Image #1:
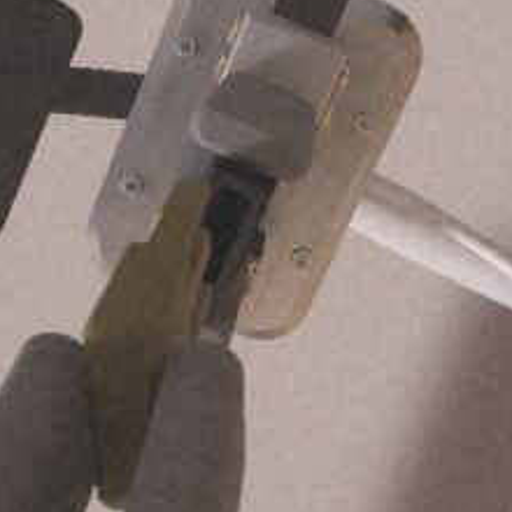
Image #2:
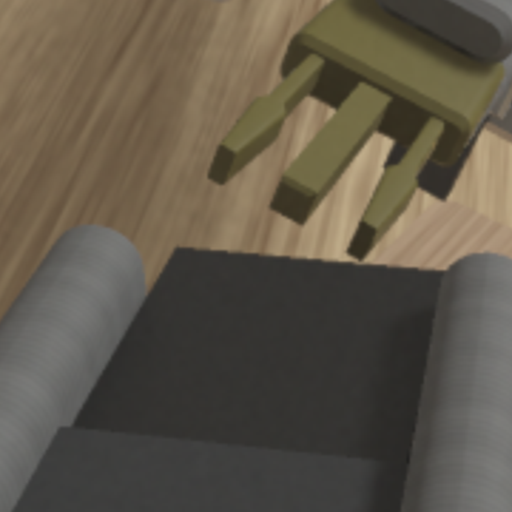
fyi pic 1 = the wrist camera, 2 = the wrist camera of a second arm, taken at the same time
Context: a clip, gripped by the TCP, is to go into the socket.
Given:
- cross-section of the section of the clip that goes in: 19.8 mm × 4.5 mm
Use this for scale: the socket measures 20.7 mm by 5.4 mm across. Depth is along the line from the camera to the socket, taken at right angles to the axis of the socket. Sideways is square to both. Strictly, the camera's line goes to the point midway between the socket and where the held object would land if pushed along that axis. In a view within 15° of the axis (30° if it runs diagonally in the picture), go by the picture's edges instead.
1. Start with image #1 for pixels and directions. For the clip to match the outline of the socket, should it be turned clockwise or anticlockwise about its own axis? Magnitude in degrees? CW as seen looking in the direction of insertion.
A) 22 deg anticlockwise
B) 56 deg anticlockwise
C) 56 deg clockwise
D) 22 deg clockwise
D
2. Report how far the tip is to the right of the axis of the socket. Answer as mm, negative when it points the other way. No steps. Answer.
-3
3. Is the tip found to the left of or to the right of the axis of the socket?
left
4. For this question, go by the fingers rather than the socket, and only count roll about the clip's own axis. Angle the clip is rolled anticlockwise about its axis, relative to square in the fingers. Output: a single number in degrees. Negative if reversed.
0
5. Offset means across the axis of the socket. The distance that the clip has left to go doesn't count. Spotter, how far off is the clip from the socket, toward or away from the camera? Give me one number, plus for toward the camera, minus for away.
+5 mm
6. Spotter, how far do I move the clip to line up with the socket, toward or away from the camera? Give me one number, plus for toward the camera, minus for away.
-5 mm
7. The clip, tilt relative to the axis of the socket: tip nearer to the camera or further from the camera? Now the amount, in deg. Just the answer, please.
9 deg nearer
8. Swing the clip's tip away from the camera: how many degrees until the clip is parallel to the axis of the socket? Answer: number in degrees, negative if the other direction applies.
9
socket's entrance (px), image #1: [210, 250]
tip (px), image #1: [194, 238]
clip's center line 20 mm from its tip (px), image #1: [166, 313]
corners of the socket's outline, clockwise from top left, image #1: [219, 183], [253, 198], [202, 315], [170, 301]
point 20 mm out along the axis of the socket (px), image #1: [190, 299]
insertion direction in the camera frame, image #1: [0.09, -0.26, 0.96]
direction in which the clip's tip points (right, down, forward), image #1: [0.12, -0.41, 0.91]
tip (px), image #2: [290, 203]
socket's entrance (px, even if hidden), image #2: [313, 298]
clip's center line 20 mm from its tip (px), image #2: [361, 115]
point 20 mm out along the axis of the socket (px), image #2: [357, 181]
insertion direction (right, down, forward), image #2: [-0.13, 0.42, -0.90]
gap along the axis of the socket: 11 mm
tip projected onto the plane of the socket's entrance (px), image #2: [260, 268]
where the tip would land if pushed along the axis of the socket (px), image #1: [205, 216]
